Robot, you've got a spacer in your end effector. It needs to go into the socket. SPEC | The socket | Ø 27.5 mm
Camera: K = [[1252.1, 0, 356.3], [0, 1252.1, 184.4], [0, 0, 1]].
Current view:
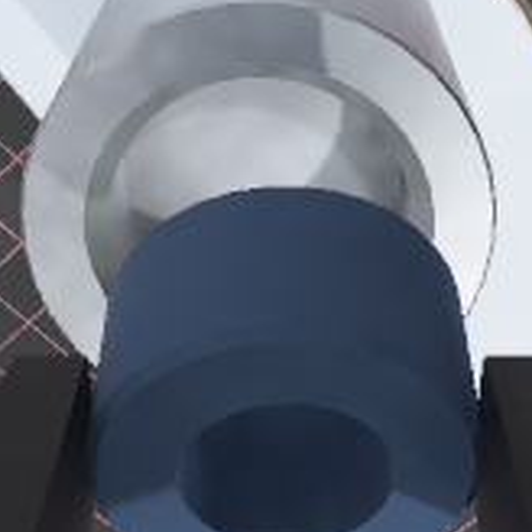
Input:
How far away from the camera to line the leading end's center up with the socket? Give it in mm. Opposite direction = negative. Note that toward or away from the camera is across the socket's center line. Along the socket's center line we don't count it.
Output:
0.6
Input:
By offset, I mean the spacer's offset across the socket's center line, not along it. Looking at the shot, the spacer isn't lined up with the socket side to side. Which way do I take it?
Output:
Left
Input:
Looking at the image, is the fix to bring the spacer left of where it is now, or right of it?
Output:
The fix is to bring it left.
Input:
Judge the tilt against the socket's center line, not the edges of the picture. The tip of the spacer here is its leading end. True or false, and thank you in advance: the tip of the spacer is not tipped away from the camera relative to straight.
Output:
True
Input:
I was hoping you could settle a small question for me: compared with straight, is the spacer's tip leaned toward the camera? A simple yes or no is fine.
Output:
Yes
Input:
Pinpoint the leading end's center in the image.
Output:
(285, 326)
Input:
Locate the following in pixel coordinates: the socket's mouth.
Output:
(260, 229)
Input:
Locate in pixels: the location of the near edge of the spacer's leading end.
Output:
(292, 186)
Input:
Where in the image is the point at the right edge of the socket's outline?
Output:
(412, 234)
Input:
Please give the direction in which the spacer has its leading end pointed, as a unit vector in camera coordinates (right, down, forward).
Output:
[-0.05, -0.60, 0.80]
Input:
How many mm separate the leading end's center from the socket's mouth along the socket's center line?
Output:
18.3 mm
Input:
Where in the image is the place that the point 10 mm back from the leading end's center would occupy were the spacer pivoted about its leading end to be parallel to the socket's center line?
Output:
(284, 399)
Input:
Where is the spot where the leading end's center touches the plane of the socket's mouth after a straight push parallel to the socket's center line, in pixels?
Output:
(286, 224)
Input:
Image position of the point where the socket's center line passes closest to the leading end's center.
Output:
(254, 332)
